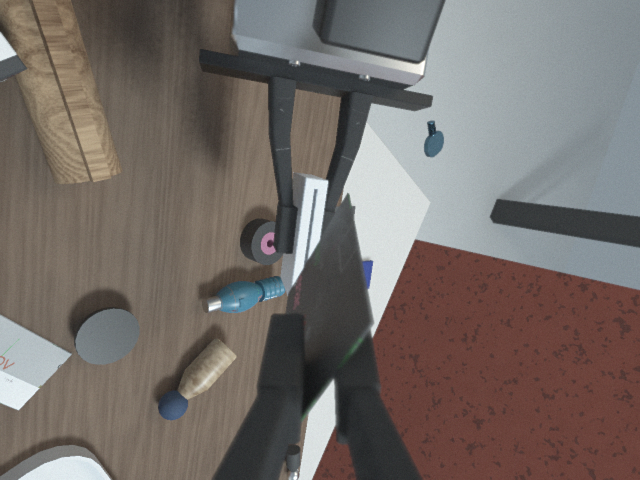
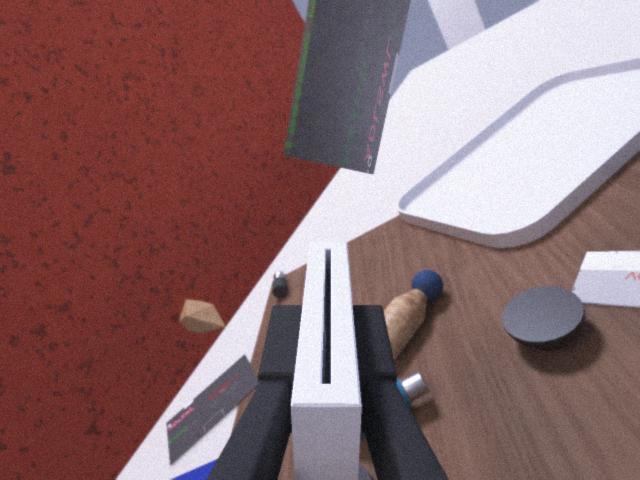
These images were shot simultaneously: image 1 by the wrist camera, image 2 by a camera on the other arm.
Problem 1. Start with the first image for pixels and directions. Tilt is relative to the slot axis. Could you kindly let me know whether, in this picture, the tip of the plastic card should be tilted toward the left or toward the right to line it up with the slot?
The tip should be tilted toward the left.

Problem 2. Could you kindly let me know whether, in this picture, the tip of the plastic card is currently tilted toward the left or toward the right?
The tip is tilted toward the right.

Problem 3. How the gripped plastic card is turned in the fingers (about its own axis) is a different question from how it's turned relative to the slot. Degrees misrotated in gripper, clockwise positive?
+28°

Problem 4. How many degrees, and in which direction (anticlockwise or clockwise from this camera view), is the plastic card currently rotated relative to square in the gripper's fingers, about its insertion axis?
28°, clockwise

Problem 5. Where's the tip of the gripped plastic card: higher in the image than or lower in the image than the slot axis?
higher

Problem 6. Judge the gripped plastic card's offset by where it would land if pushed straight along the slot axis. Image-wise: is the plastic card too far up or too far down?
Too far up

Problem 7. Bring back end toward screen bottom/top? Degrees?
Toward screen top, 11°

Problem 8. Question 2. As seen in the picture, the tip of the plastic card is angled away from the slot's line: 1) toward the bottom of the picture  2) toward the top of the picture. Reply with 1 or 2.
2

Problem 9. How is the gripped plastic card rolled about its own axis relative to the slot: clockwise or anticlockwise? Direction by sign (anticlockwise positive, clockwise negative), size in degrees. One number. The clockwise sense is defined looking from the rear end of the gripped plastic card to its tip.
-19

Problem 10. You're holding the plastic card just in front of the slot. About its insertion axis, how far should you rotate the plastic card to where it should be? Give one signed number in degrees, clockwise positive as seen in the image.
-19°
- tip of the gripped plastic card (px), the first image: x=317, y=246
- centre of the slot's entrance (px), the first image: x=308, y=242
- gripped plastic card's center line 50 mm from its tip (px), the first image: x=314, y=315
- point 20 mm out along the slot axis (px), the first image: x=316, y=252
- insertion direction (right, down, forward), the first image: [-0.23, -0.25, 0.94]
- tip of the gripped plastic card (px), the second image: x=344, y=168
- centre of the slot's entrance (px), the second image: x=327, y=297
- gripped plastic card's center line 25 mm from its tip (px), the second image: x=372, y=24
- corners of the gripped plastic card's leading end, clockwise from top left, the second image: x=287, y=156, x=294, y=158, x=372, y=174, x=369, y=173
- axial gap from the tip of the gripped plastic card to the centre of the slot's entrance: 31.9 mm
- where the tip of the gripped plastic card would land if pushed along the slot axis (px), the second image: x=341, y=311
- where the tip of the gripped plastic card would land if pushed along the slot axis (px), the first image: x=304, y=230

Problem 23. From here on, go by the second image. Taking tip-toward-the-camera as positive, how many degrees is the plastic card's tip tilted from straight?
13 degrees
